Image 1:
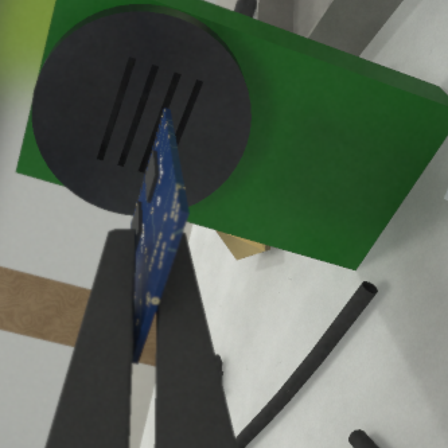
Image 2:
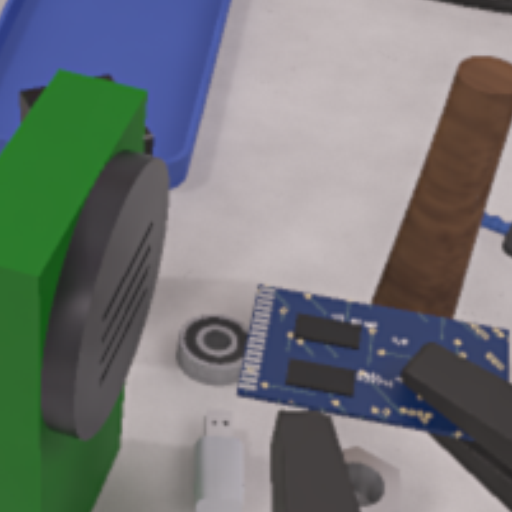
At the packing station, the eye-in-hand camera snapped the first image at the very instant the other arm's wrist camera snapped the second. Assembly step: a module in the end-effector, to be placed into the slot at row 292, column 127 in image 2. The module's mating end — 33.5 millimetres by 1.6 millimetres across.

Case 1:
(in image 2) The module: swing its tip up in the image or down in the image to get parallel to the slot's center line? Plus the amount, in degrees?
Up, 5°
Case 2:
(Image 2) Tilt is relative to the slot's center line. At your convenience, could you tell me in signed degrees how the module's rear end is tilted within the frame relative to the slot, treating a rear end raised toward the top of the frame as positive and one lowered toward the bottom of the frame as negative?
+5°
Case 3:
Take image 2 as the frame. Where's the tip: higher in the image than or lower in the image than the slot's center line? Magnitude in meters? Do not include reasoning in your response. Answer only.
Lower, 0.0028 m
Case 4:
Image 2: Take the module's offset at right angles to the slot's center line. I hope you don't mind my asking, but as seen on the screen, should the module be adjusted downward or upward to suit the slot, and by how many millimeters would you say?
Upward, 2.8 mm
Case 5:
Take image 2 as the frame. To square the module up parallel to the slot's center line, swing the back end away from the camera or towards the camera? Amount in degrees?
Towards, 5°
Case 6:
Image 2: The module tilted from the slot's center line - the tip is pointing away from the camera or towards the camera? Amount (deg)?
Towards, 5°
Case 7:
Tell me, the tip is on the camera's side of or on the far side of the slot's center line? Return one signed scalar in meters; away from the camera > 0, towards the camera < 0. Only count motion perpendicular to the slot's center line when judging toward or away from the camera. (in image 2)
0.0030
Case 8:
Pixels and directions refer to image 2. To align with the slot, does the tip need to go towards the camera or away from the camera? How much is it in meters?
Towards, 0.0030 m
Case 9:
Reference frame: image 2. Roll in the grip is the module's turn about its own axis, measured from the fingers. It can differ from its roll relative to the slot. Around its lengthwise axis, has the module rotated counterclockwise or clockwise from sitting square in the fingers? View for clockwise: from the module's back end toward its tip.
Clockwise
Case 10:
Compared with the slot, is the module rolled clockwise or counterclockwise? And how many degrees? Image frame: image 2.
Counterclockwise, 3°
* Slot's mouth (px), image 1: [137, 118]
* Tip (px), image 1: [149, 168]
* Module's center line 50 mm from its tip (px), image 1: [156, 268]
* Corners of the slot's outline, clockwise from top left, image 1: [152, 64], [159, 66], [123, 167], [117, 165]
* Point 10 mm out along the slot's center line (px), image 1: [136, 133]
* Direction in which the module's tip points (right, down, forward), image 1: [-0.04, -0.50, 0.87]
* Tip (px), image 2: [247, 338]
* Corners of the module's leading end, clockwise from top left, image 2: [258, 283], [257, 288], [235, 396], [236, 391]
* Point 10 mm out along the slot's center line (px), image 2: [169, 303]
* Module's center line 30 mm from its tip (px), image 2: [379, 362]
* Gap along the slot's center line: 0.0289 m
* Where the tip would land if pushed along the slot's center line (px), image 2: [126, 304]
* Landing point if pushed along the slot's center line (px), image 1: [150, 122]
